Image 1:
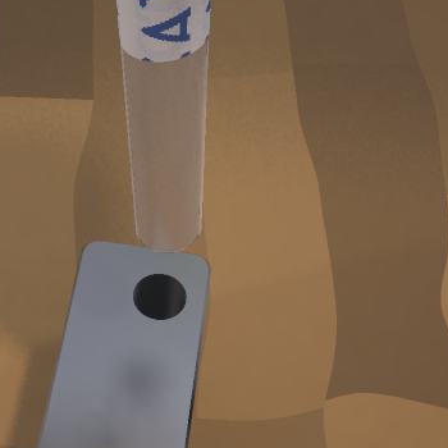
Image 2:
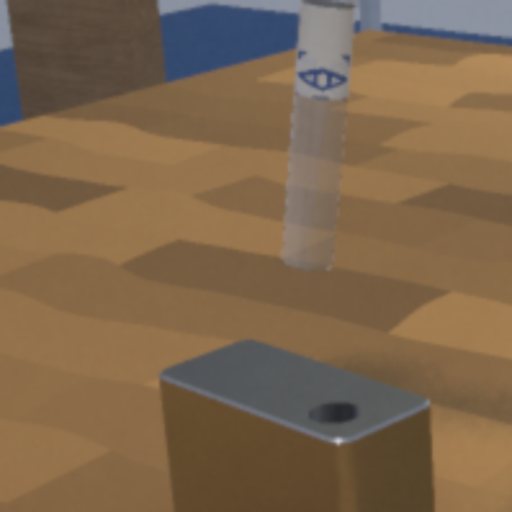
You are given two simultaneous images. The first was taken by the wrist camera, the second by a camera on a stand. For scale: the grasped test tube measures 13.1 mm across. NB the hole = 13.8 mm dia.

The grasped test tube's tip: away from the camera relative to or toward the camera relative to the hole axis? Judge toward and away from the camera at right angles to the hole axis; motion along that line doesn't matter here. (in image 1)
Toward

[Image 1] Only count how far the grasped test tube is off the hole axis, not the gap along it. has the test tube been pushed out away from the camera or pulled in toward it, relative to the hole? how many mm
pulled in toward the camera, 7 mm

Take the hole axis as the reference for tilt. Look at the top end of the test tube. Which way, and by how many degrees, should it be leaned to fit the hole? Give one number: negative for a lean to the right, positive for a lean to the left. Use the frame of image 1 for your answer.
-8°

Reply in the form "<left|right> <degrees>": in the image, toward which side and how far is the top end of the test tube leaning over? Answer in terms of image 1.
left 8

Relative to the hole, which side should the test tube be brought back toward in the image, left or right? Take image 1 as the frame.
Right

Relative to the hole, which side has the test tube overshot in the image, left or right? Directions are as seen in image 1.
Left

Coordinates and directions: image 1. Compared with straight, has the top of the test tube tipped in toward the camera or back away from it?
It has tipped 4 degrees back away from the camera.
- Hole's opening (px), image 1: (159, 296)
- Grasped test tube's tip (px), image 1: (168, 230)
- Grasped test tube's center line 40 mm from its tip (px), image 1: (164, 56)
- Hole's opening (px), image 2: (334, 412)
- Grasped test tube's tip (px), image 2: (307, 265)
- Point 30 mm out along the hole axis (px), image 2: (327, 304)
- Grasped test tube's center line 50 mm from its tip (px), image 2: (323, 69)
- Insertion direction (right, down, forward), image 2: [0.01, 0.93, 0.37]
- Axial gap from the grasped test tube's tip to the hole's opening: 39 mm
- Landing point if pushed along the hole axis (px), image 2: (317, 404)
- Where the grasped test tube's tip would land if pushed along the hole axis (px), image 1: (151, 321)
